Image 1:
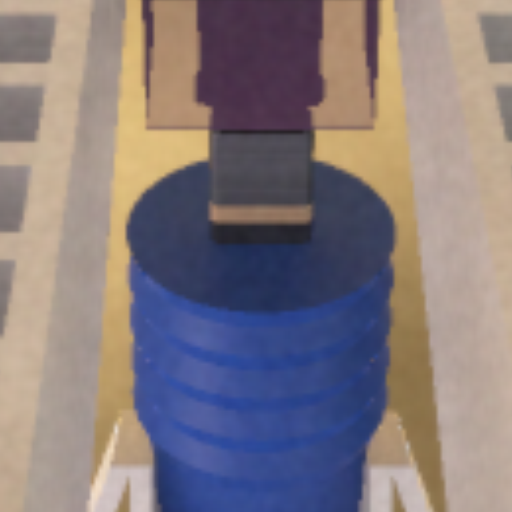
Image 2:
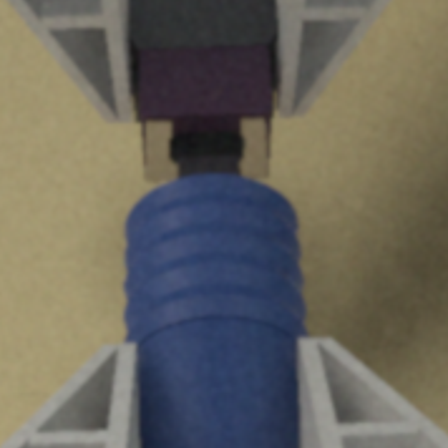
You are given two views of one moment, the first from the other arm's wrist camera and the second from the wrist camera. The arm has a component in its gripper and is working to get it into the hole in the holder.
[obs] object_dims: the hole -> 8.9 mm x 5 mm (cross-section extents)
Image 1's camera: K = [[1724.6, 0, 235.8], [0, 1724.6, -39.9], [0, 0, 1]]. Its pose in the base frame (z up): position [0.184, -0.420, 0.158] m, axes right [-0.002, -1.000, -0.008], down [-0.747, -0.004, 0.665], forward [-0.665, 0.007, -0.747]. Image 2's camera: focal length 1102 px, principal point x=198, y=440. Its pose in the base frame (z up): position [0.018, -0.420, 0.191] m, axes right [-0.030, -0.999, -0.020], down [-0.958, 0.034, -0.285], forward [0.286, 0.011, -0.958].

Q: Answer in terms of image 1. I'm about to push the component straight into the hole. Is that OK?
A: Yes. It's lined up and straight, so guide it straight in.
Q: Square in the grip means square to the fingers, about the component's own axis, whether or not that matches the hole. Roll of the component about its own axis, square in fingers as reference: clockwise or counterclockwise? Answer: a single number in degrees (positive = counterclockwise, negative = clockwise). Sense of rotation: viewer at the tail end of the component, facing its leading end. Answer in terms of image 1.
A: 0
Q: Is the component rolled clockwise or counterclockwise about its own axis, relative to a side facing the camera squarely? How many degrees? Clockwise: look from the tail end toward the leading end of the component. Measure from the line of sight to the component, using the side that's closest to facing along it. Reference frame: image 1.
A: clockwise, 1 degree
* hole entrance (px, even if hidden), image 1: x=259, y=86
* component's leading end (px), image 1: x=261, y=118
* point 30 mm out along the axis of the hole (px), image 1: x=256, y=393
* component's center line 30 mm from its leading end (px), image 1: x=259, y=417
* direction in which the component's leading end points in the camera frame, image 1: [0.00, -0.87, -0.49]
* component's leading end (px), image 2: x=208, y=167
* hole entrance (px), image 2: x=206, y=148
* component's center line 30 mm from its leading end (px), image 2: x=217, y=371
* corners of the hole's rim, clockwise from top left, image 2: x=170, y=135, x=242, y=132, x=241, y=161, x=172, y=163
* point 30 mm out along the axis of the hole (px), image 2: x=214, y=347
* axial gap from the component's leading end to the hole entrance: 3.0 mm
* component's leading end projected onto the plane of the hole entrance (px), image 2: x=208, y=149
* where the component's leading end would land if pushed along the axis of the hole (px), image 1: x=262, y=85
